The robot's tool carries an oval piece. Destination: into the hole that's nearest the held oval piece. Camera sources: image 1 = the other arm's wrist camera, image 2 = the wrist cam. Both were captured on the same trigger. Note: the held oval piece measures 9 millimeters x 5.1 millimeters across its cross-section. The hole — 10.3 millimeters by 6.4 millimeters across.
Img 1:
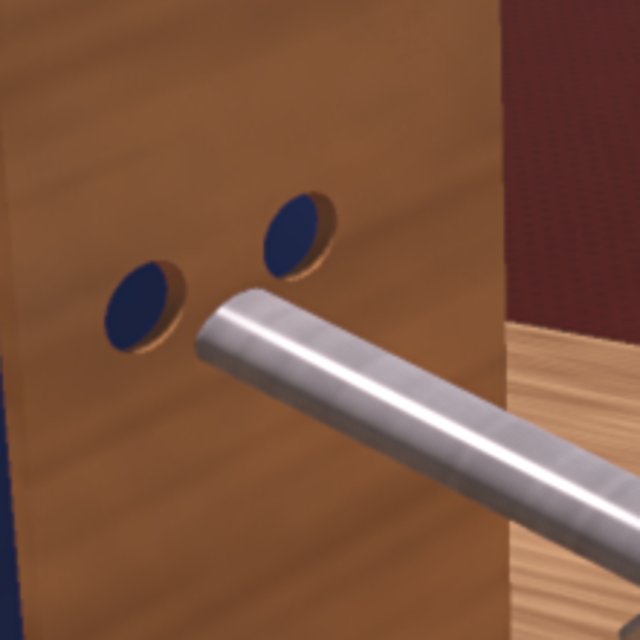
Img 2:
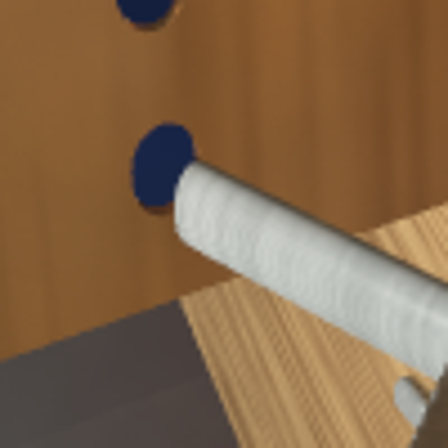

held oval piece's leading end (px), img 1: (228, 323)
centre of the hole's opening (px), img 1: (146, 307)
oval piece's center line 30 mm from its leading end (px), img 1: (595, 510)
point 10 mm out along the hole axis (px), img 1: (263, 317)
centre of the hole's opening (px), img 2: (165, 170)
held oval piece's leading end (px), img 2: (195, 202)
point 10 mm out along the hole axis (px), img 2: (198, 225)
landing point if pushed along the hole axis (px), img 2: (173, 165)
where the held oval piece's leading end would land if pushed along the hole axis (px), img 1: (148, 316)
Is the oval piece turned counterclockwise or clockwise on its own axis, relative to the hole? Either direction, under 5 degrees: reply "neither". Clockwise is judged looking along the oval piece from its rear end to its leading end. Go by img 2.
neither
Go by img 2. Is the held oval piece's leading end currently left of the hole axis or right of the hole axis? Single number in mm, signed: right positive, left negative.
1
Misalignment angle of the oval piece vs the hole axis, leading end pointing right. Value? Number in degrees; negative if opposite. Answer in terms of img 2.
-21
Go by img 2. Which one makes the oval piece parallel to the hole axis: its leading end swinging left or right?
right
